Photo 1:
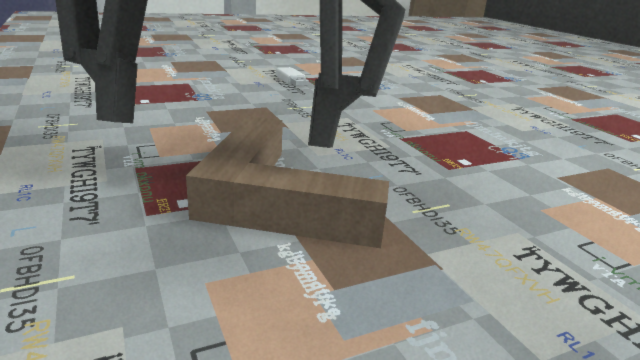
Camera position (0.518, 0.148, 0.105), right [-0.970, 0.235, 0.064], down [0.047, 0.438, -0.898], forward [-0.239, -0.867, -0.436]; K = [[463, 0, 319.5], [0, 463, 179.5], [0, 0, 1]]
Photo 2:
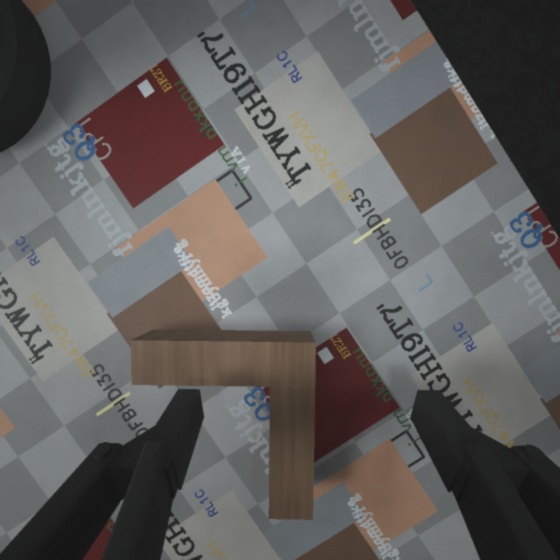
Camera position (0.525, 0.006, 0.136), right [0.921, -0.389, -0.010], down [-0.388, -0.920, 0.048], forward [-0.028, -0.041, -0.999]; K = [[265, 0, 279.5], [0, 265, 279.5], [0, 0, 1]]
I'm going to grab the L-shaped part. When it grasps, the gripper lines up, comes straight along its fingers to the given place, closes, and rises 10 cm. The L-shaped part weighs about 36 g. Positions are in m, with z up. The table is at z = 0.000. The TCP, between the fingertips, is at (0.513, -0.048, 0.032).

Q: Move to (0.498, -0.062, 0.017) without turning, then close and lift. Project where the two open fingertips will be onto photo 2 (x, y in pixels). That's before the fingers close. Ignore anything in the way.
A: (194, 425) and (378, 426)

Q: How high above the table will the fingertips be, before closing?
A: 0.017 m

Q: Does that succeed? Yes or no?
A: Yes

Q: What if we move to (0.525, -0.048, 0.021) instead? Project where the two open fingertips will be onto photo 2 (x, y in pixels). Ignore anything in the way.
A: (234, 380) and (426, 381)

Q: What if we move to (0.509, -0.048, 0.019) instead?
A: (202, 391) and (390, 392)

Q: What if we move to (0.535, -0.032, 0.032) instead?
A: (235, 346) and (449, 346)

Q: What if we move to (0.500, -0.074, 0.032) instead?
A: (197, 471) and (405, 472)

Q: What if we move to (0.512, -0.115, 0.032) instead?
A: (263, 549) and (469, 551)

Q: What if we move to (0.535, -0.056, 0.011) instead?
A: (263, 377) and (440, 377)
